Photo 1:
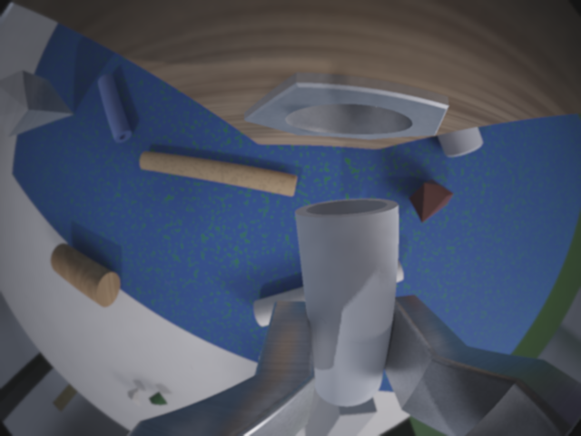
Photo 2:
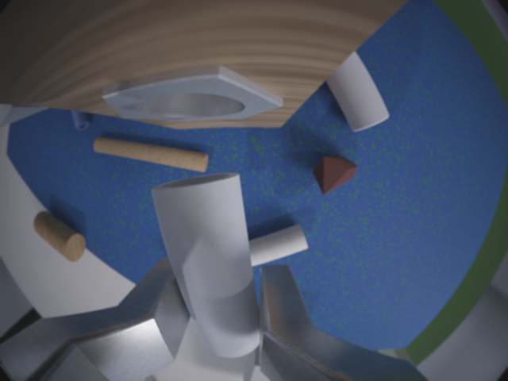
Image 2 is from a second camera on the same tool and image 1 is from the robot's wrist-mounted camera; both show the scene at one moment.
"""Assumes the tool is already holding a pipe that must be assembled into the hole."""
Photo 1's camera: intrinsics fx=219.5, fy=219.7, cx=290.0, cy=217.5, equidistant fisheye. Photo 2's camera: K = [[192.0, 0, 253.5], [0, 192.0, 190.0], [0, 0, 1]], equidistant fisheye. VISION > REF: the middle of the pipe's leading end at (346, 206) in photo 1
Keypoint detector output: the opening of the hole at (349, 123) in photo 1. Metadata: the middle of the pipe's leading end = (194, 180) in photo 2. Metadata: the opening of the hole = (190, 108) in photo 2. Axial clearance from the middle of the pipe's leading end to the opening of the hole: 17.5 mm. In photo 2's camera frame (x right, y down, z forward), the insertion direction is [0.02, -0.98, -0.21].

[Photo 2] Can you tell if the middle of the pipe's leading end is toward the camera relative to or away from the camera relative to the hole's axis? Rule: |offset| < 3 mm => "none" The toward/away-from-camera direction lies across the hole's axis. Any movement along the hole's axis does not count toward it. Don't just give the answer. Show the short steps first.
Photo 2: leading end at (194, 180), hole at (190, 108)
Photo 1: leading end at (346, 206), hole at (349, 123)
Let g be the gap along the axis, d the offset away from photo 2's camera, and s the offset to the right in photo 2
s ≈ 1.0 mm
In photo 2 it looks 17.5 mm out along the axis: 0.98 g + 0.22 d = 17.5
In photo 1 it looks -0.1 mm across the axis (right is positive): -0.55 d + 0.84 s = -0.1
Solving: g = 17.5 mm, d = 1.7 mm
Final answer: none
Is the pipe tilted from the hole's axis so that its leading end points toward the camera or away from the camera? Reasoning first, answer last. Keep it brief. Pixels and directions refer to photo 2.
If it were straight, the pipe would be seen about 99° from end-on
It's seen about 95° from end-on
Its back end leans 99 - 95 = 4° toward the camera, so its leading end points away from the camera
Final answer: away
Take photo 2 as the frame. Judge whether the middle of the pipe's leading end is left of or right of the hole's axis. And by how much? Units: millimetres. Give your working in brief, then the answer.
Leading end at (194, 180), hole at (190, 108)
Gap along the axis ≈ 17.5 mm
Pushed straight in, it lands at (194, 110)
Its miss has a component of 4.3 px right
Scale that way ≈ 4.09 px/mm
Offset = 4.3 / 4.09 = 1.1 mm
Final answer: 1.1 mm right
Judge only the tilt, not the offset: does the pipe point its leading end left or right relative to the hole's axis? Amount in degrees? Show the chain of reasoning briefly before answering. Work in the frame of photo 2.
Leading end at (194, 180)
50 mm back along its center line: (228, 322)
If it were straight, that would be at (210, 320)
The difference has a component of 17.2 px right
At about 2.79 px/mm, that's 17.2 / 2.79 = 6.2 mm
Its back end leans asin(6.2 / 50) = 7° that way, so its leading end points left
Final answer: 7° left
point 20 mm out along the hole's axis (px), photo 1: (346, 219)
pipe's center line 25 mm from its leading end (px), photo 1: (350, 304)
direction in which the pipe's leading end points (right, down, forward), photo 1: [-0.12, -0.97, -0.19]
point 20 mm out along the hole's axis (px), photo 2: (191, 191)
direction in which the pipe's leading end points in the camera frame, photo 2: [-0.12, -0.97, -0.19]
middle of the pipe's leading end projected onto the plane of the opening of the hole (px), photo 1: (348, 125)
